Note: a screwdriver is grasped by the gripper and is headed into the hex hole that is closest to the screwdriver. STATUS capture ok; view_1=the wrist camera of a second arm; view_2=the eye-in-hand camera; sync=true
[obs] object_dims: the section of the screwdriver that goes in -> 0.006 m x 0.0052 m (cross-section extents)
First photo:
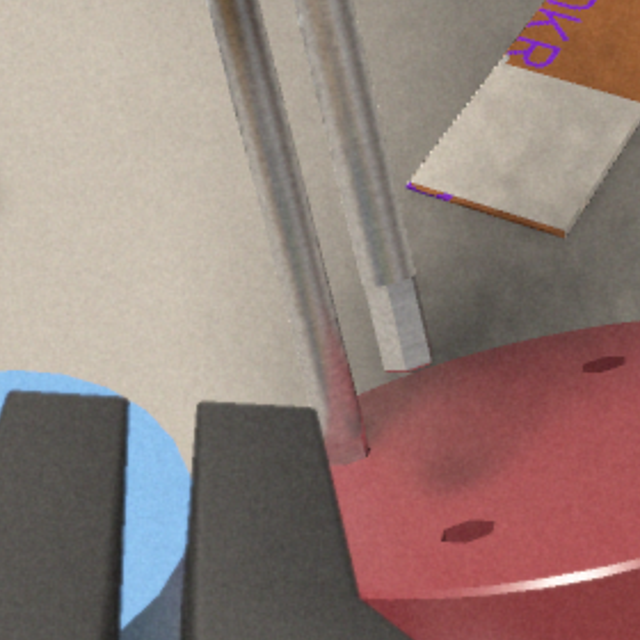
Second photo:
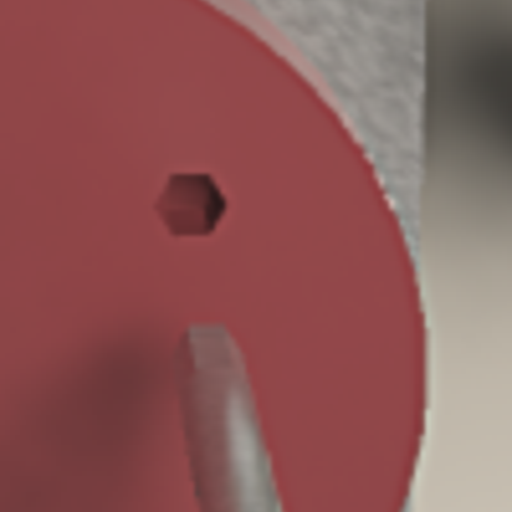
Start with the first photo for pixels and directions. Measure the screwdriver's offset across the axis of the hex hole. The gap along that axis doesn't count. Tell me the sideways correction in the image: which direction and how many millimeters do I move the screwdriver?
Right, 2.0 mm
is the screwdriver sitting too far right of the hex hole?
no
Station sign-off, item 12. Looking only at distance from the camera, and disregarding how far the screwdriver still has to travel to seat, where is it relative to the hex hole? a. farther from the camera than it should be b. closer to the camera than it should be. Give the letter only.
a
